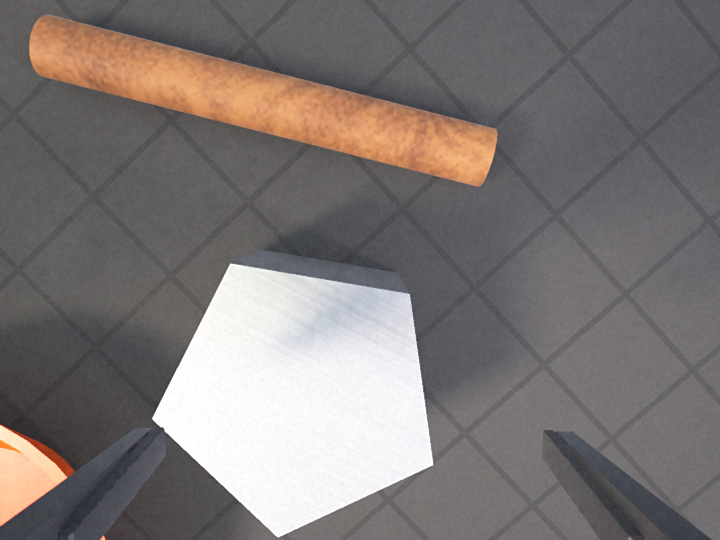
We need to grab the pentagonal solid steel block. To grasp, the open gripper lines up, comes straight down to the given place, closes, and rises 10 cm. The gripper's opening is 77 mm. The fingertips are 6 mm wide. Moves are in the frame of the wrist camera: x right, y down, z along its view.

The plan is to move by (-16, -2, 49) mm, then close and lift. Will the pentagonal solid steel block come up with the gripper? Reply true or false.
true

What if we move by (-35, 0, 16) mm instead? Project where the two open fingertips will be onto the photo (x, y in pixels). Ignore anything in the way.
(38, 419) and (368, 422)

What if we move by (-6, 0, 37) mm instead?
(189, 399) and (473, 401)
